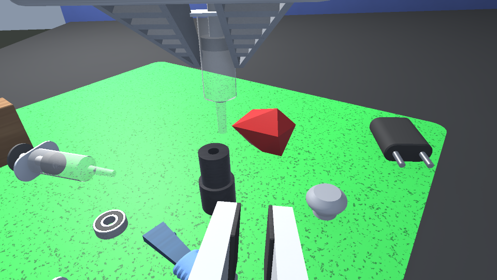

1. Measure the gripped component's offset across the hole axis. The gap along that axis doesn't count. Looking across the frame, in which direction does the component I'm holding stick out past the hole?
To the right.
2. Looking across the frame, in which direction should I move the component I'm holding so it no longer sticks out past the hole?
To the left.
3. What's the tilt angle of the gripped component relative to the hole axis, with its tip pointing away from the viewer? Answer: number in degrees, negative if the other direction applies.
-4
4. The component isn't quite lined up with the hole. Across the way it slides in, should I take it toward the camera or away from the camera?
toward
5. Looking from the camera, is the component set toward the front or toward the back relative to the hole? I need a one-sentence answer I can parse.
It is set toward the back.
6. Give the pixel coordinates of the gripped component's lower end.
(222, 132)
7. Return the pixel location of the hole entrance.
(213, 151)
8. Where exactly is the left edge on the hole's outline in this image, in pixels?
(207, 151)
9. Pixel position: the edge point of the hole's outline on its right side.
(219, 150)
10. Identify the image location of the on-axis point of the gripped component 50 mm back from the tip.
(217, 45)
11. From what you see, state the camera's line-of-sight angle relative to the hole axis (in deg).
57°
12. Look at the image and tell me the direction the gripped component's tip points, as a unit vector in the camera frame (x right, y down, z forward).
[0.02, 0.89, 0.47]
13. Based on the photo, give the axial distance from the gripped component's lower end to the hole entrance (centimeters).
0.61 cm
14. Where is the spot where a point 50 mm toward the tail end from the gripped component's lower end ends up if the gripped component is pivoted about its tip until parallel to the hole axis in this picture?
(215, 46)
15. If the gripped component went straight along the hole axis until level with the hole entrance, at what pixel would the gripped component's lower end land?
(223, 140)
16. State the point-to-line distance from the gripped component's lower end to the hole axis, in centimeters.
1.20 cm
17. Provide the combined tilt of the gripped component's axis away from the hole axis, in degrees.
4°
